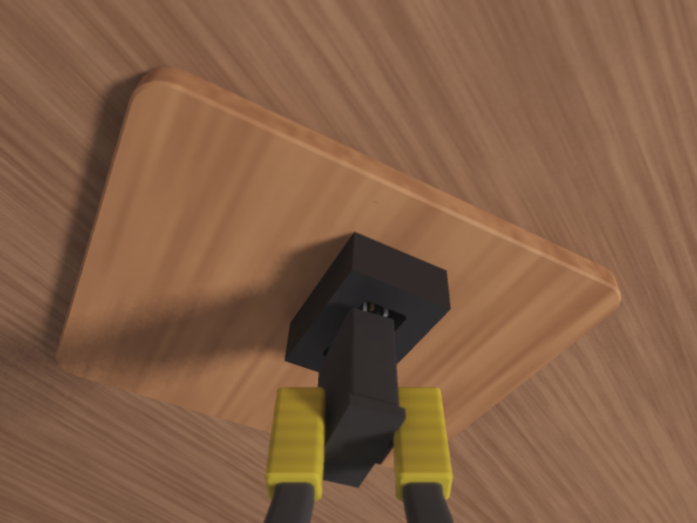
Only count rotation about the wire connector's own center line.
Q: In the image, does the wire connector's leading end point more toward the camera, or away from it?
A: Away
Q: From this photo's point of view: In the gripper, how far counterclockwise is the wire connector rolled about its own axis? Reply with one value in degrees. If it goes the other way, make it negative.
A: -21
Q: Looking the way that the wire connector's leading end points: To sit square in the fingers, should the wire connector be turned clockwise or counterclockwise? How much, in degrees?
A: Counterclockwise, 21°
